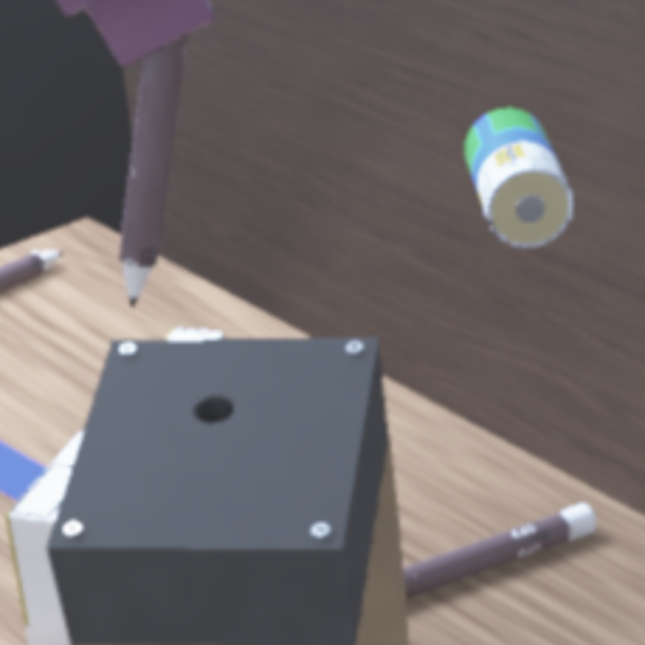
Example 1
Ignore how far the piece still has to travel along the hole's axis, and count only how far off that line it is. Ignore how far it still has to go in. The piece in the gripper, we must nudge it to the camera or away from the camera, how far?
Away from the camera, 4.4 mm.
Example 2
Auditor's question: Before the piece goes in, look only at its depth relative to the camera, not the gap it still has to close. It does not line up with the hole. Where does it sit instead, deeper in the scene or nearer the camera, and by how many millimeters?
Nearer the camera, 4.4 mm
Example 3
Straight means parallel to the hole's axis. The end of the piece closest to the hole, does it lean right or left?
It leans left.
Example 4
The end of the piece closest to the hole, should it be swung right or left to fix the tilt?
It should be swung right.
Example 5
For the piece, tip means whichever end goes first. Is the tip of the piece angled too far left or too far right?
Too far left
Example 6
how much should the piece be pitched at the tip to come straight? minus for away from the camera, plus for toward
-10.7°
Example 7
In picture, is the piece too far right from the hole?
No
